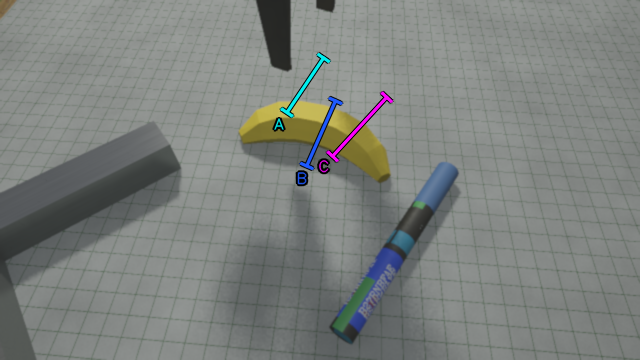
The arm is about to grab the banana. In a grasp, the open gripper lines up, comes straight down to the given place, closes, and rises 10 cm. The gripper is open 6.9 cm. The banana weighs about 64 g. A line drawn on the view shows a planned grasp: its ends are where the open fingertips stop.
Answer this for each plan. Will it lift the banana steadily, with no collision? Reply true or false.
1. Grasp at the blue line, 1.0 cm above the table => true
